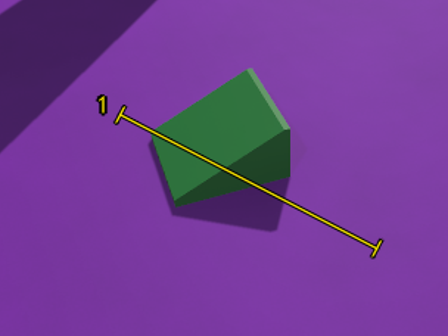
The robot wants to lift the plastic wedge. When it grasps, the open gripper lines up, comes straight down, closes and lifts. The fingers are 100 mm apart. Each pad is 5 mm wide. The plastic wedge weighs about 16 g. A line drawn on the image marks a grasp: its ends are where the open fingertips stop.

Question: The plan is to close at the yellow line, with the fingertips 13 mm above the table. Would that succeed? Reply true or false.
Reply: false
